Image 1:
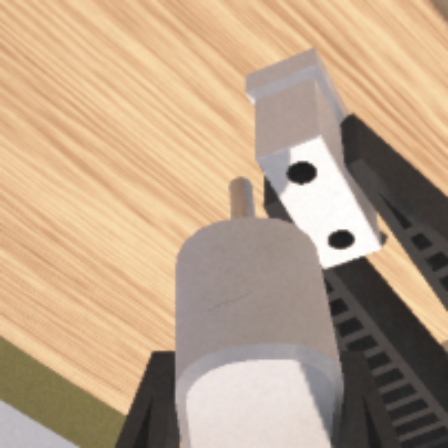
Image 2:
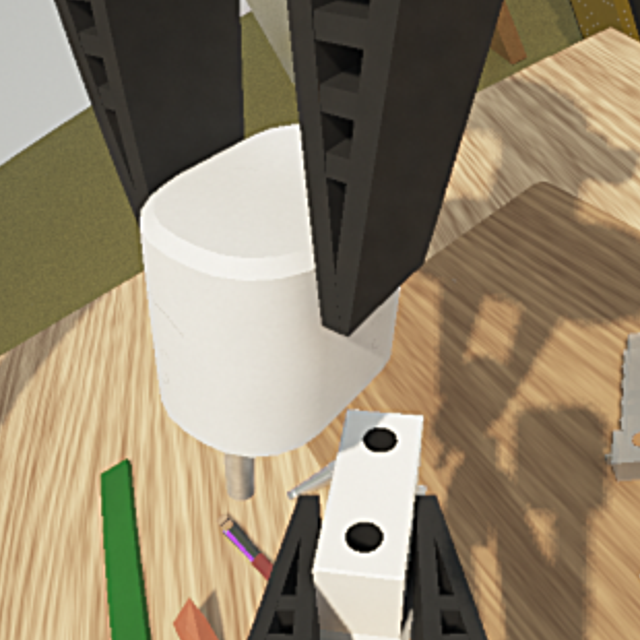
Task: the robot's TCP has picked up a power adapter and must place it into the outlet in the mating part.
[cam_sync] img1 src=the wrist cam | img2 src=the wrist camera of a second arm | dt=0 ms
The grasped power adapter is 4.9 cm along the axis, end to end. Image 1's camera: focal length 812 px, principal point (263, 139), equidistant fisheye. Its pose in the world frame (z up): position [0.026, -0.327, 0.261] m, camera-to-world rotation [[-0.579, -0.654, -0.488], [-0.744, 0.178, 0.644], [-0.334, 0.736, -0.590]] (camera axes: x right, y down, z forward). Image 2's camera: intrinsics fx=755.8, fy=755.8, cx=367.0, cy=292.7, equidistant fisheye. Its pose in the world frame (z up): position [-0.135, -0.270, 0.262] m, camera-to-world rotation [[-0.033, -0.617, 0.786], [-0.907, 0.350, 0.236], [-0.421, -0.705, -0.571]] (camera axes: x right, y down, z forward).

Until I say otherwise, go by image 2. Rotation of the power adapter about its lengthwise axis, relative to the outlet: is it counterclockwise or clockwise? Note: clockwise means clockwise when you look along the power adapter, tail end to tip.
Clockwise
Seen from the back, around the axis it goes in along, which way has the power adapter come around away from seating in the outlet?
Clockwise
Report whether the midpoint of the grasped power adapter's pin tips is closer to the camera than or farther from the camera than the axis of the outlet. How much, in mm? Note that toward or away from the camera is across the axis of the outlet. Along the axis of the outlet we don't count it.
Farther, 7.0 mm
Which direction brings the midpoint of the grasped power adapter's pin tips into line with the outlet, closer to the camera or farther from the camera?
Closer
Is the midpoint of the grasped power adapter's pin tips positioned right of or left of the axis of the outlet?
Left
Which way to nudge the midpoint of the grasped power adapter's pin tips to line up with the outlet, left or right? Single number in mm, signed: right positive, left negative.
14.1
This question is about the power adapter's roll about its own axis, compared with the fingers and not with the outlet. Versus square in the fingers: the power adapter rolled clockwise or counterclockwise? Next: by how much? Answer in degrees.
Counterclockwise, 0.6°
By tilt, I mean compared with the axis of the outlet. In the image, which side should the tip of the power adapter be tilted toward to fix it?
Right
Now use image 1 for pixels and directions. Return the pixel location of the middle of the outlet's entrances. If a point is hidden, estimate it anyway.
(322, 207)
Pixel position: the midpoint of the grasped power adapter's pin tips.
(241, 224)
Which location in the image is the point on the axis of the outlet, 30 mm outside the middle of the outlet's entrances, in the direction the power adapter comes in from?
(333, 327)
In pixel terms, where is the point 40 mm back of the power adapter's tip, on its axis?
(256, 384)
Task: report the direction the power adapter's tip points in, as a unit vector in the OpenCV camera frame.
[-0.08, -0.55, 0.83]
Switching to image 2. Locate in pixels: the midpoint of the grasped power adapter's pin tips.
(279, 454)
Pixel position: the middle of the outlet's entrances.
(372, 486)
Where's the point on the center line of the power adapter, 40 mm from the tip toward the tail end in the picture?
(282, 244)
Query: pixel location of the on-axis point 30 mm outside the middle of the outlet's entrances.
(372, 340)
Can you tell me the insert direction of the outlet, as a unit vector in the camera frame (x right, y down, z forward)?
[0.00, 0.79, 0.62]
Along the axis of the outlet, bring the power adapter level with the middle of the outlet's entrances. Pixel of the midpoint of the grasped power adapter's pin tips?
(279, 457)
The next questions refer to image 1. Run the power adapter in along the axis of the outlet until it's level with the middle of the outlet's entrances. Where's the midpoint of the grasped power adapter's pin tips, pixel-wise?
(241, 221)
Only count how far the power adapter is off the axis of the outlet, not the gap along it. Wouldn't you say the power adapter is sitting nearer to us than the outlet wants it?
No
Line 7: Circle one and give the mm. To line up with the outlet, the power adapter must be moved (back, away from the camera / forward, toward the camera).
Forward, toward the camera, 2.8 mm
